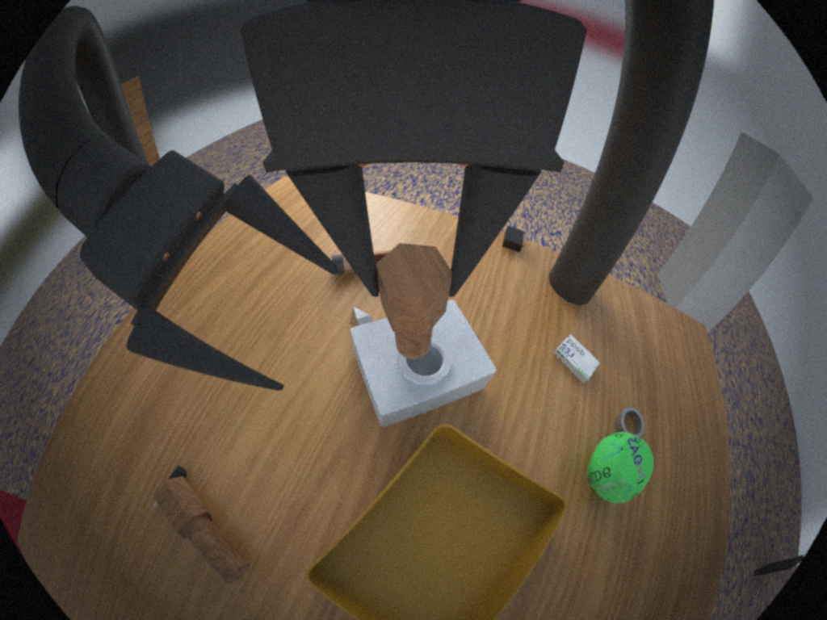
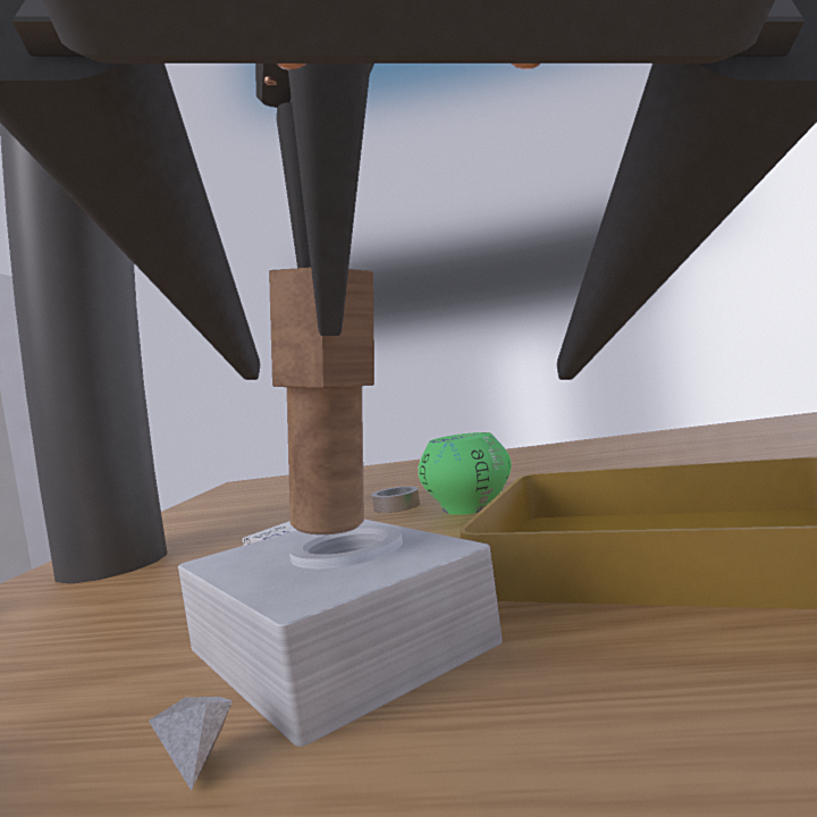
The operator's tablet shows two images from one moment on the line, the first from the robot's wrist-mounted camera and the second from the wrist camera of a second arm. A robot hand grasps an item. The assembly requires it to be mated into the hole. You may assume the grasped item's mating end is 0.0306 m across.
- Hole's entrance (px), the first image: (424, 358)
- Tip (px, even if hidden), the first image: (413, 344)
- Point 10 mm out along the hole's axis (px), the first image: (426, 352)
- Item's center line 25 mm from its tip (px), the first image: (413, 331)
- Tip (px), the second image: (327, 524)
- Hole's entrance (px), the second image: (345, 540)
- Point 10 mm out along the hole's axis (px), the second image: (342, 518)
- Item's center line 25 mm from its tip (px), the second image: (326, 465)
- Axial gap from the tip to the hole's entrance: 11 mm
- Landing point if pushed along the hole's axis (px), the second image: (331, 550)
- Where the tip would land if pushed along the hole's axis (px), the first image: (412, 350)
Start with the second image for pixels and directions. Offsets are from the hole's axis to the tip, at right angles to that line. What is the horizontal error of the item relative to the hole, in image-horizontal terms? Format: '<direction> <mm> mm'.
left 7 mm
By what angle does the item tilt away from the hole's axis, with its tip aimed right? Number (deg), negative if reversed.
-7
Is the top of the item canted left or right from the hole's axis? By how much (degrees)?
7° right
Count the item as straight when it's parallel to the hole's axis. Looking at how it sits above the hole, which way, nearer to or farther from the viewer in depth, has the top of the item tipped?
Toward the viewer
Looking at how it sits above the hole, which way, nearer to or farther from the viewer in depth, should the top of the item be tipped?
Away from the viewer
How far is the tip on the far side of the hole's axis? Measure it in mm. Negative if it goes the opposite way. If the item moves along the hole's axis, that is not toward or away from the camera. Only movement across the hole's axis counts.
-12
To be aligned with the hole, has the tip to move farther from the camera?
Yes
